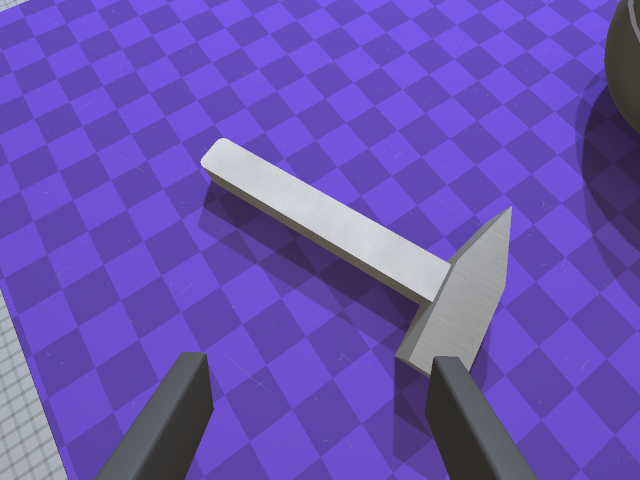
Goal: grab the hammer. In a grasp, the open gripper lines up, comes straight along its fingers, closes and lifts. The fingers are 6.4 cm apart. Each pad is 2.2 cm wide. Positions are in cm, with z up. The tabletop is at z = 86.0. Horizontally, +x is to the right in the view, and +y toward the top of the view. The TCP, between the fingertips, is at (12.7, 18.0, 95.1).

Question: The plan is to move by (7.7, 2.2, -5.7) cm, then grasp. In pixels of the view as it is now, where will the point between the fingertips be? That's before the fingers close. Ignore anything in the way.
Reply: (469, 313)

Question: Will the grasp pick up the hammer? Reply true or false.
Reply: false

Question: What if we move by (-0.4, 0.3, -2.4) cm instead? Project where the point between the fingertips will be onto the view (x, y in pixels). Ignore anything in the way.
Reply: (308, 362)

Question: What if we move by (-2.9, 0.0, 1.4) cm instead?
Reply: (203, 390)

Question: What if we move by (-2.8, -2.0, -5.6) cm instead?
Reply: (259, 406)

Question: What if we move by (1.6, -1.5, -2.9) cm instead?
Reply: (361, 411)

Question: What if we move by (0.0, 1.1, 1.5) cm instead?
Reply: (319, 346)

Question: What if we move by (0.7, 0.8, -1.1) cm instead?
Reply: (339, 350)

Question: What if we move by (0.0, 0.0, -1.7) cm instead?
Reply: (319, 373)
